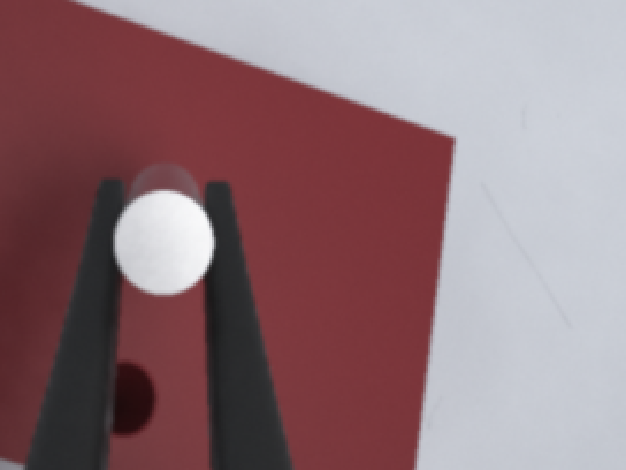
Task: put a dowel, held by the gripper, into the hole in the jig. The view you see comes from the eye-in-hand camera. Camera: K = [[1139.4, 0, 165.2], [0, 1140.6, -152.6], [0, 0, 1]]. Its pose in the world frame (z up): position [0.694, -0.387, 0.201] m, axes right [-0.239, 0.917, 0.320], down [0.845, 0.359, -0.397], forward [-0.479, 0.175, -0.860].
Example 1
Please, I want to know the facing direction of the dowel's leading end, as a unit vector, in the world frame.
[-0.29, 0.25, -0.92]
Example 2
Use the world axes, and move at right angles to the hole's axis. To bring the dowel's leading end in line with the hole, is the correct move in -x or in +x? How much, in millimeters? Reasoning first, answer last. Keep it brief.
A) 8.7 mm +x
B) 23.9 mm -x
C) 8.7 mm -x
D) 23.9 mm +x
Move down in the image ≈ 25.8 mm, along [0.91, 0.42, 0.00]
Move away from the camera ≈ -1.1 mm, along [-0.42, 0.91, 0.00]
x: 25.8 × 0.91 + -1.1 × -0.42 = 23.9 mm
Answer: D
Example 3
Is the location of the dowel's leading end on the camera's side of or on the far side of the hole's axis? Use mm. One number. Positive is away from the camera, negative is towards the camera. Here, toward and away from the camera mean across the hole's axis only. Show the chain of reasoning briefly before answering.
Leading end at (164, 198), hole at (125, 398)
Gap along the axis ≈ 29.0 mm
Pushed straight in, it lands at (107, 222)
Its miss has a component of 6.7 px away from the camera
Scale that way ≈ 6.13 px/mm
Offset = 6.7 / 6.13 = 1.1 mm
Answer: 1.1
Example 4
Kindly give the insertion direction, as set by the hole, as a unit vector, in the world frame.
[0.00, 0.00, -1.00]
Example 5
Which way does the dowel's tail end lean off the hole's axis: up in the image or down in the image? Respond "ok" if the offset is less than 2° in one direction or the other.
down
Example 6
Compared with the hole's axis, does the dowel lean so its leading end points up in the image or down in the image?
up
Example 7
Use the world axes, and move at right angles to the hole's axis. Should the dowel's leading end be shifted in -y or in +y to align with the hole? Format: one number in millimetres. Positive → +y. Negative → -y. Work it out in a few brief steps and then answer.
Move down in the image ≈ 25.8 mm, along [0.91, 0.42, 0.00]
Move away from the camera ≈ -1.1 mm, along [-0.42, 0.91, 0.00]
y: 25.8 × 0.42 + -1.1 × 0.91 = 9.8 mm
Answer: 9.8
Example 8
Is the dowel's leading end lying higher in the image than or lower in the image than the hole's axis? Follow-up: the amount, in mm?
25.8 mm higher
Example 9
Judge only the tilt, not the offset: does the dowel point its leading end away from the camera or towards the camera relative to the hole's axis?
away
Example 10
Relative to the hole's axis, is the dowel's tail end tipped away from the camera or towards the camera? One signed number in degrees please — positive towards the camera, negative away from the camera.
20
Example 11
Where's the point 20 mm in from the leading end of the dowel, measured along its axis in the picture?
(164, 213)
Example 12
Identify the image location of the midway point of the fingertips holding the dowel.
(164, 219)
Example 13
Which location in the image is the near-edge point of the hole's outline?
(93, 404)
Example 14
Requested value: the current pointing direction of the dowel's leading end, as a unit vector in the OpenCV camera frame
[0.00, 0.21, 0.98]
